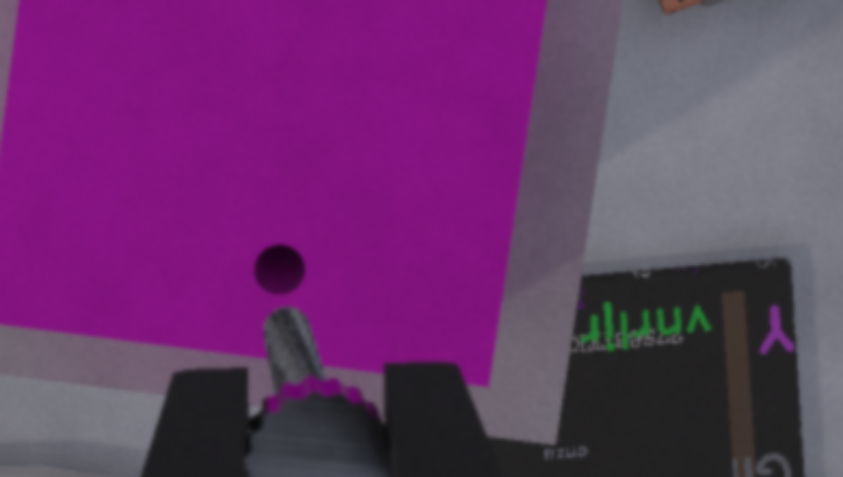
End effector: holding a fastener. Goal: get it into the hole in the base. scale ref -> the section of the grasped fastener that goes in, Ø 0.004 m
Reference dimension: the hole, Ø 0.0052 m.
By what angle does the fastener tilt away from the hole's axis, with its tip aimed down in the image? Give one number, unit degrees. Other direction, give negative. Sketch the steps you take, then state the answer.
Tip at x=286, y=328
20 mm back along its center line: x=307, y=413
If it were straight, that would be at x=285, y=416
The difference has a component of 2.2 px up in the image
At about 14.02 px/mm, that's 2.2 / 14.02 = 0.2 mm
Its rear end leans asin(0.2 / 20) = 1° that way, so its tip points down in the image
=> 1
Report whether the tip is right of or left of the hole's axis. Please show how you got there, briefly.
Tip at x=286, y=328, hole at x=279, y=269
Gap along the axis ≈ 23.7 mm
Pushed straight in, it lands at x=286, y=256
Its miss has a component of 7.4 px right
Scale that way ≈ 9.99 px/mm
Offset = 7.4 / 9.99 = 0.7 mm
=> right
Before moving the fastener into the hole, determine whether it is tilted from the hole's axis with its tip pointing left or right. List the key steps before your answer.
Tip at x=286, y=328
20 mm back along its center line: x=307, y=413
If it were straight, that would be at x=285, y=416
The difference has a component of 21.8 px right
At about 14.32 px/mm, that's 21.8 / 14.32 = 1.5 mm
Its rear end leans asin(1.5 / 20) = 4° that way, so its tip points left
=> left
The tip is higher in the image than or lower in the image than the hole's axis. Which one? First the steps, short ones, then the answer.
Tip at x=286, y=328, hole at x=279, y=269
Gap along the axis ≈ 23.7 mm
Pushed straight in, it lands at x=286, y=256
Its miss has a component of 13.4 px up in the image
Scale that way ≈ 9.84 px/mm
Offset = 13.4 / 9.84 = 1.4 mm
=> higher
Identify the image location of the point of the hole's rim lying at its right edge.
x=305, y=269
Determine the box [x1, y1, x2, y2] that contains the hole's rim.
[253, 244, 305, 295]
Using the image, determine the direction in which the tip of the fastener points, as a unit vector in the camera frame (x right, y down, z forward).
[-0.11, -0.05, 0.99]
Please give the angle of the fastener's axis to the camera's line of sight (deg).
17
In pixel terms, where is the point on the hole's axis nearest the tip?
x=277, y=344
